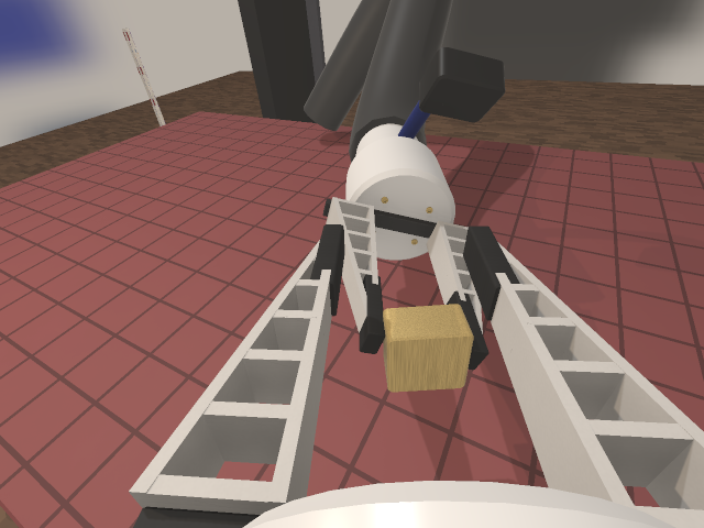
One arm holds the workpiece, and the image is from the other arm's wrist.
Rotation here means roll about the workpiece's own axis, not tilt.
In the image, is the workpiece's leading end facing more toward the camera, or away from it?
toward
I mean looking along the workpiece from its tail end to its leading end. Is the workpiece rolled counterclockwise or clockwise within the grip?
clockwise
